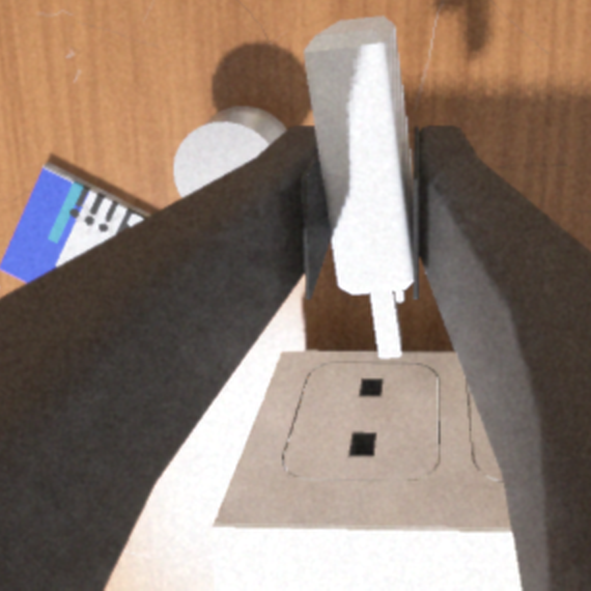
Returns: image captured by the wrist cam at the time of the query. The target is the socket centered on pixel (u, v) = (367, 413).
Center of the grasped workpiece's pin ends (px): (393, 321)
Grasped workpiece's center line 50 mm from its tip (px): (362, 91)
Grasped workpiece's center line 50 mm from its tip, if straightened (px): (391, 89)

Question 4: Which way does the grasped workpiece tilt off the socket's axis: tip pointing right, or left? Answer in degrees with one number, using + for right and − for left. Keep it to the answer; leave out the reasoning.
6

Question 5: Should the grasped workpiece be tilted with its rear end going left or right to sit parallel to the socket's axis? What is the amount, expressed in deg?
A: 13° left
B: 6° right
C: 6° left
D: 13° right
B

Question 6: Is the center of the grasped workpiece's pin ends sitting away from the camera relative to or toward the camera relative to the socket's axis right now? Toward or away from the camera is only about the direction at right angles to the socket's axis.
Toward

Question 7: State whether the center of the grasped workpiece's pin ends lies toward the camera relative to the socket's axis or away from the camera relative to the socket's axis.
Toward

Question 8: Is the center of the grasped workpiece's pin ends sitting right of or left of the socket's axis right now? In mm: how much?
Right, 6 mm

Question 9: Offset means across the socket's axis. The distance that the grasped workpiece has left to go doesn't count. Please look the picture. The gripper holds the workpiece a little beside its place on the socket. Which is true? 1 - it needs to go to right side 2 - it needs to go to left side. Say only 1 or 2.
2
